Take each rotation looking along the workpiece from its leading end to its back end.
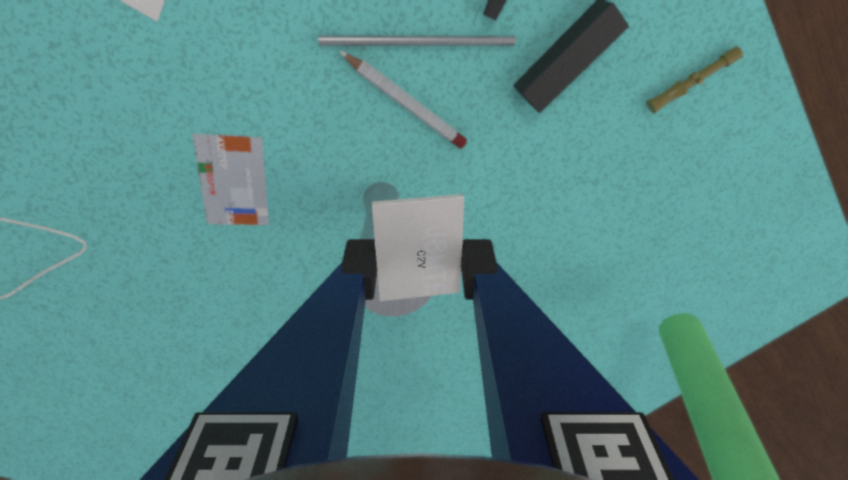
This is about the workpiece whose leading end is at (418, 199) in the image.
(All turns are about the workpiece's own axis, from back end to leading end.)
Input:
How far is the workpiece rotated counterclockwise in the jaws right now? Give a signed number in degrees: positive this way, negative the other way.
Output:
8.6
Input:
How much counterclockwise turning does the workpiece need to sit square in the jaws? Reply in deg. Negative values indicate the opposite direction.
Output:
-8.6
